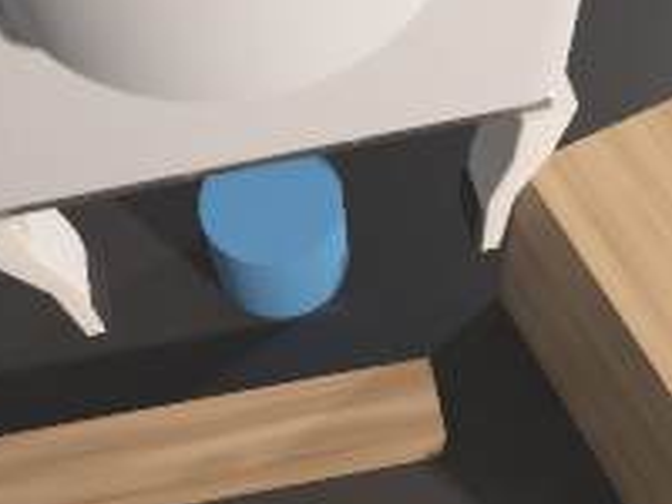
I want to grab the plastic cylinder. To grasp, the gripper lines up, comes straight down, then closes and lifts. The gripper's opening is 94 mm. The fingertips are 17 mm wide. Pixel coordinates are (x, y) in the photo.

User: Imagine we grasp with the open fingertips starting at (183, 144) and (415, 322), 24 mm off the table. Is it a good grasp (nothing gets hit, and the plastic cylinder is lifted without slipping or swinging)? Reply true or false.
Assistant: true
